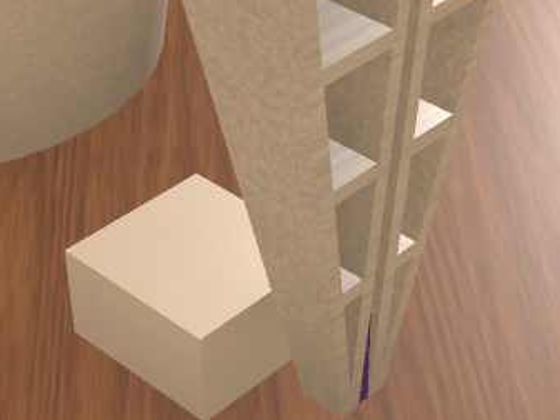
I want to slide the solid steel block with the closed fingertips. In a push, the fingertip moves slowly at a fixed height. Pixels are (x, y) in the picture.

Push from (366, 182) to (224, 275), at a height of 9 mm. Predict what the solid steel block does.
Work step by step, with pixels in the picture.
In the picture, it goes mostly left.
The center of mass is at (200, 291).
The push's line passes through the center of mass.
Pushing left, through the center of mass, slides it with almost no turn.
Answer: It slides along with almost no turn.
